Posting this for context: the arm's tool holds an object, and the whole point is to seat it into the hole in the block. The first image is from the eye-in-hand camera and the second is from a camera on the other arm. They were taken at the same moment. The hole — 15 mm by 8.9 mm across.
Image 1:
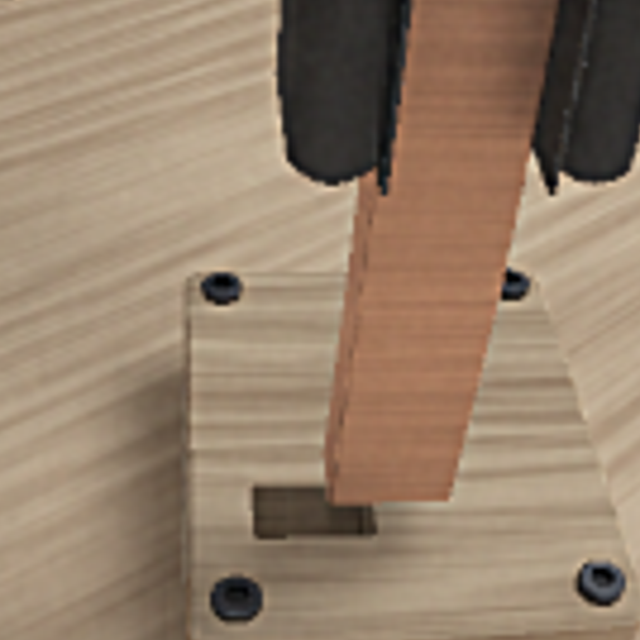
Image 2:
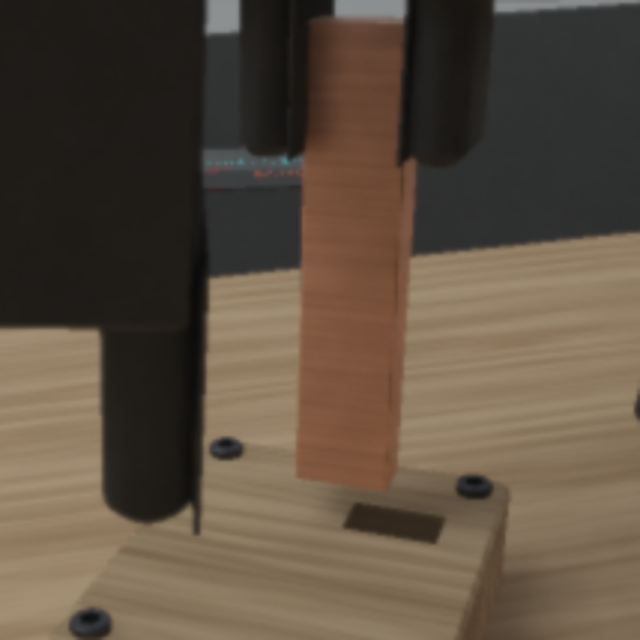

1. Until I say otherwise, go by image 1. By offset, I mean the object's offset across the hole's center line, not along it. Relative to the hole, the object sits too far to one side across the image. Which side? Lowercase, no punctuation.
right
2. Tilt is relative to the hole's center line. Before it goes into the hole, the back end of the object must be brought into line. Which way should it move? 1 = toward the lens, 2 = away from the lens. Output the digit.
2
